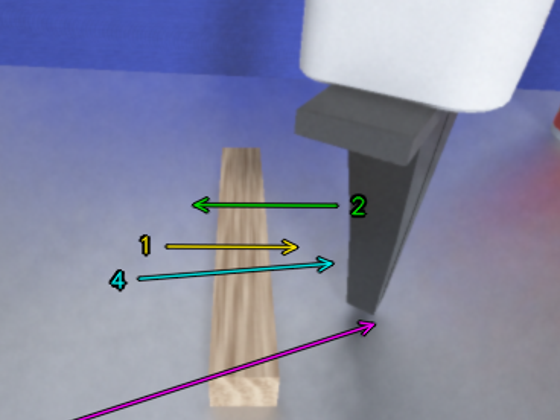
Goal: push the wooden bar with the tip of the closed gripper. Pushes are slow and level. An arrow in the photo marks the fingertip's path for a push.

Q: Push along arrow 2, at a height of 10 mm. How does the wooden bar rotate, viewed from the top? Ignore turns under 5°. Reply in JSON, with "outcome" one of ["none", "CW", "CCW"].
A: {"outcome": "CCW"}
